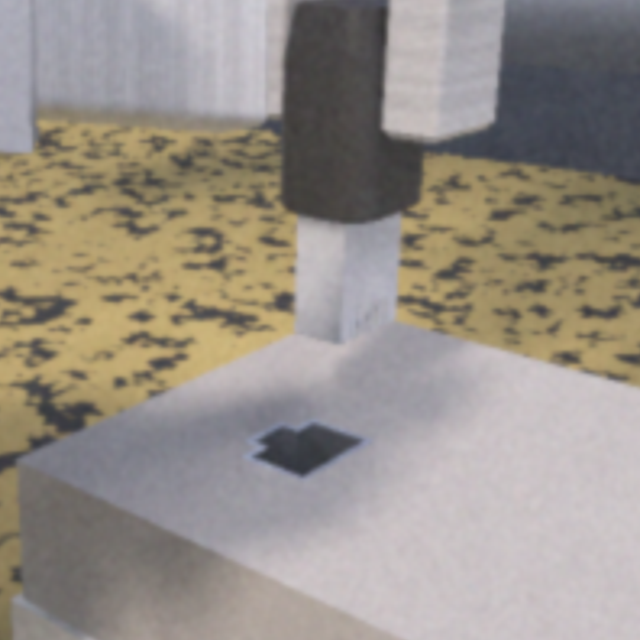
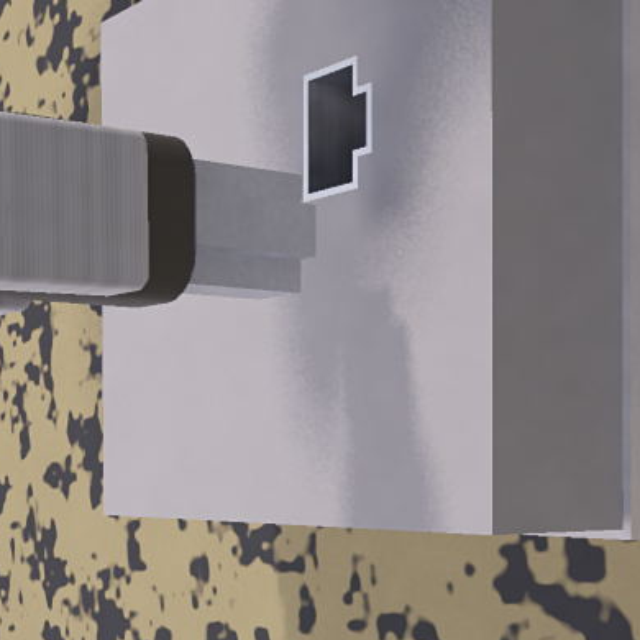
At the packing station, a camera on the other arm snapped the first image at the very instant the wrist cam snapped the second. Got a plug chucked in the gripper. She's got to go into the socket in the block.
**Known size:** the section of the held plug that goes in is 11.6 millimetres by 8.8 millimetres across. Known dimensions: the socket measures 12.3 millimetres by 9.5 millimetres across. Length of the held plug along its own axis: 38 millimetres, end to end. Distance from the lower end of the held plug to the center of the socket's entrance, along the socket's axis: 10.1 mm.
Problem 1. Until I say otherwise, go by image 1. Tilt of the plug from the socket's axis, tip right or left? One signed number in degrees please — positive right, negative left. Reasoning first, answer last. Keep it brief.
Tip at (345, 326)
30 mm back along its center line: (355, 76)
If it were straight, that would be at (360, 76)
The difference has a component of 4.4 px left
At about 9.02 px/mm, that's 4.4 / 9.02 = 0.5 mm
Its back end leans asin(0.5 / 30) = 1° that way, so its tip points right
Answer: 1
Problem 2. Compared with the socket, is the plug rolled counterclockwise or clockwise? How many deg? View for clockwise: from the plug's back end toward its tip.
1° clockwise
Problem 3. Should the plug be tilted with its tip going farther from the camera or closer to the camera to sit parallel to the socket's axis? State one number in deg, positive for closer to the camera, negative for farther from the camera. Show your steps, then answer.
If it were straight, the plug would be seen about 69° from end-on
It's seen about 70° from end-on
Its back end leans 70 - 69 = 1° farther from the camera, so its tip points closer to the camera
Answer: -1
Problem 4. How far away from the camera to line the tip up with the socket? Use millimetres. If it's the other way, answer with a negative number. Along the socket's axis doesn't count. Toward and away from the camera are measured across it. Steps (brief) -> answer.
Image 1: tip at (345, 326), socket at (308, 448)
Image 2: tip at (281, 238), socket at (330, 130)
Let g be the gap along the axis, d the offset away from image 1's camera, and s the offset to the right in image 1
s ≈ 3.5 mm
In image 1 it looks 14.9 mm out along the axis: 0.9 g + 0.44 d - 0.01 s = 14.9
In image 2 it looks 2.7 mm out along the axis: 0.77 g - 0.49 d + 0.4 s = 2.7
Solving: g = 10.1 mm, d = 13.2 mm
Answer: -13.2
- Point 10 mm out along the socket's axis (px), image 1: (312, 368)
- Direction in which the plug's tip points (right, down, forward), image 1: [0.03, 0.94, 0.35]
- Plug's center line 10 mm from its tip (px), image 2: (200, 229)
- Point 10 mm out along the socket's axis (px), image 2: (255, 118)
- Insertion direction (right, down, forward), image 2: [0.85, -0.01, 0.53]
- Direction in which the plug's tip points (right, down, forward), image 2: [0.84, -0.01, 0.54]
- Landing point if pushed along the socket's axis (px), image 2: (358, 246)
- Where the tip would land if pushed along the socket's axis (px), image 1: (341, 403)
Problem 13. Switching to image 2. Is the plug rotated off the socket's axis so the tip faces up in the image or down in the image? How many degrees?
0°
